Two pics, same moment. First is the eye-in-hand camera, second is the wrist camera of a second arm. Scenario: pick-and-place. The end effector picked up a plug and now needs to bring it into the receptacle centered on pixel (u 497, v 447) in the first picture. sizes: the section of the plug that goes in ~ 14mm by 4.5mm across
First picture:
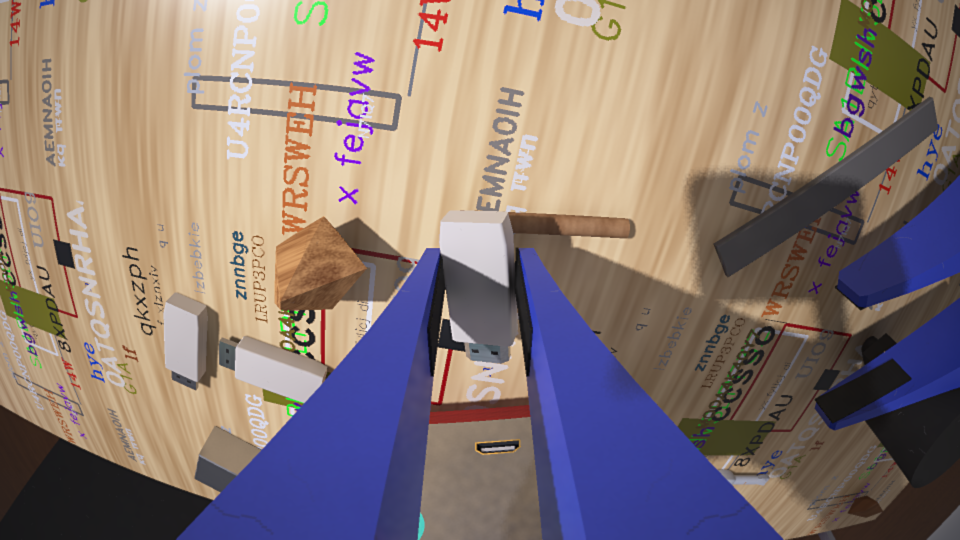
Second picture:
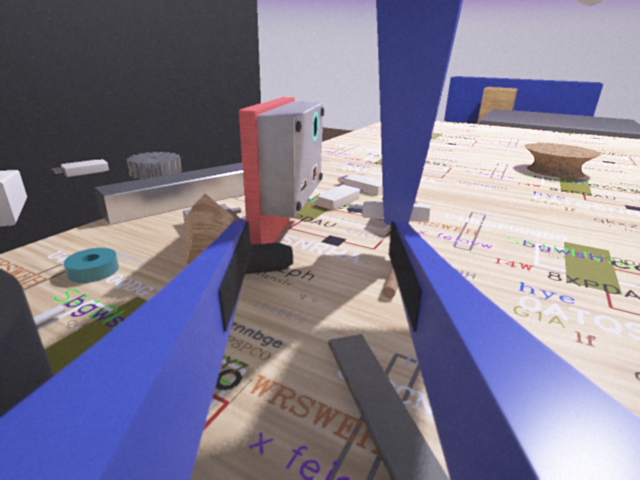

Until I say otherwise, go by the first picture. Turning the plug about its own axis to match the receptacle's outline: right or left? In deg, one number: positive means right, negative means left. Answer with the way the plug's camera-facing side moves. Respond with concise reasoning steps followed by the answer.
Across its tip, its midline runs from (466, 355) to (509, 360)
Matched to the receptacle, that would run from (465, 359) to (509, 356)
So it's rolled about 15° left
Final answer: 15
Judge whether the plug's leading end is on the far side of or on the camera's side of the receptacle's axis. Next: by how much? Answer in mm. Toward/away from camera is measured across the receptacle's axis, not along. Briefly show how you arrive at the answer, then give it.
The first picture: tip at (487, 358), receptacle at (497, 447)
The second picture: tip at (349, 207), receptacle at (303, 185)
Let g be the gap along the axis, d the offset away from the first picture's camera, and s the offset to the right in the first picture
s ≈ 0.2 mm
In the first picture it looks 28.3 mm out along the axis: 0.66 g + 0.75 d = 28.3
In the second picture it looks 29.4 mm out along the axis: 0.97 g + 0.08 d - 0.21 s = 29.4
Solving: g = 29.4 mm, d = 11.9 mm
Final answer: 11.9 mm to the far side
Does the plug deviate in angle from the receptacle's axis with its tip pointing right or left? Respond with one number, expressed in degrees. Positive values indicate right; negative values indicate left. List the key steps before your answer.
Tip at (487, 358)
30 mm back along its center line: (479, 275)
If it were straight, that would be at (477, 274)
The difference has a component of 2.1 px right
At about 3.54 px/mm, that's 2.1 / 3.54 = 0.6 mm
Its rear end leans asin(0.6 / 30) = 1° that way, so its tip points left
Final answer: -1
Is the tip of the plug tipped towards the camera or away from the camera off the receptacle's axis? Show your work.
Tip at (487, 358)
30 mm back along its center line: (479, 275)
If it were straight, that would be at (477, 274)
The difference has a component of 1.5 px towards the camera
At about 1.62 px/mm, that's 1.5 / 1.62 = 0.9 mm
Its rear end leans asin(0.9 / 30) = 2° that way, so its tip points away from the camera
Final answer: Away
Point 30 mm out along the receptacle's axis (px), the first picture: (489, 380)
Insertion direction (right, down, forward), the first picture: [0.10, 0.89, 0.45]
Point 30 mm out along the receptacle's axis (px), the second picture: (351, 189)
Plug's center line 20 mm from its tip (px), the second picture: (382, 210)
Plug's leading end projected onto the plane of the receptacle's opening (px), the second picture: (303, 203)
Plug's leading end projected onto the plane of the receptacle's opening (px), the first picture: (495, 422)
